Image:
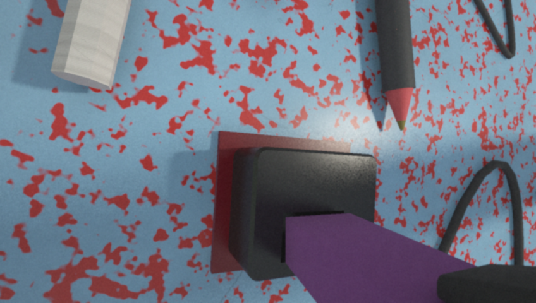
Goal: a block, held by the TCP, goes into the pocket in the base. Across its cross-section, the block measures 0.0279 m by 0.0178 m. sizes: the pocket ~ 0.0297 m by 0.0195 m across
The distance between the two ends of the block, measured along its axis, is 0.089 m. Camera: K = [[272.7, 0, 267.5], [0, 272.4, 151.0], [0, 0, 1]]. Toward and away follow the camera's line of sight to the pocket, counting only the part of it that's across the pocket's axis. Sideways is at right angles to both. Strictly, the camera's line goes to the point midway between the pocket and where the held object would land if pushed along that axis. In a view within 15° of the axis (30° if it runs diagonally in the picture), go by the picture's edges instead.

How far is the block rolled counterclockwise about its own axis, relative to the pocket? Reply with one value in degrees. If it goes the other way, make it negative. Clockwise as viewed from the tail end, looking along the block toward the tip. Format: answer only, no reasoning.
3

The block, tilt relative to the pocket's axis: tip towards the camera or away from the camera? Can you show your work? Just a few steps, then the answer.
Tip at [318, 236]
30 mm back along its center line: [360, 267]
If it were straight, that would be at [374, 265]
The difference has a component of 10.7 px towards the camera
At about 2.5 px/mm, that's 10.7 / 2.5 = 4.3 mm
Its tail end leans asin(4.3 / 30) = 8° that way, so its tip points away from the camera
Answer: Away

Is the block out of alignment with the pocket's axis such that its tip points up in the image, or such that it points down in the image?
Up
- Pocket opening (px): [314, 235]
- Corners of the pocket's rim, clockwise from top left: [283, 212], [344, 210], [341, 255], [280, 262]
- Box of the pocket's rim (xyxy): [280, 210, 344, 262]
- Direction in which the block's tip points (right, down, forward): [-0.25, 0.00, 0.97]
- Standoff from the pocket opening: 2.3 mm
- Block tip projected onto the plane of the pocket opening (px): [314, 235]
